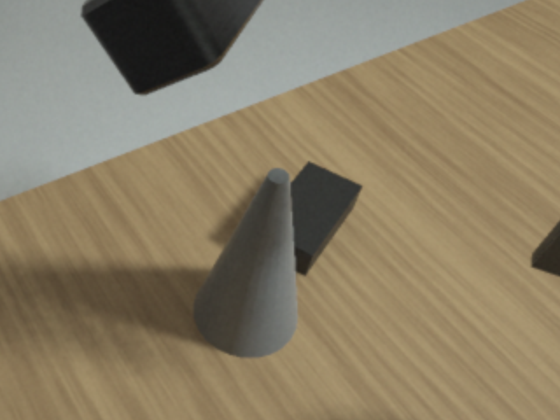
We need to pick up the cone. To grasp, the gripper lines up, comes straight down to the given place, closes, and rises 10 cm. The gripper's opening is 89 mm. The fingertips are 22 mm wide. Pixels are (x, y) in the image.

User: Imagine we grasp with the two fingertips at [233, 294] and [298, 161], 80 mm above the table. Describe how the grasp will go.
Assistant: It's held firmly, and lifts cleanly.
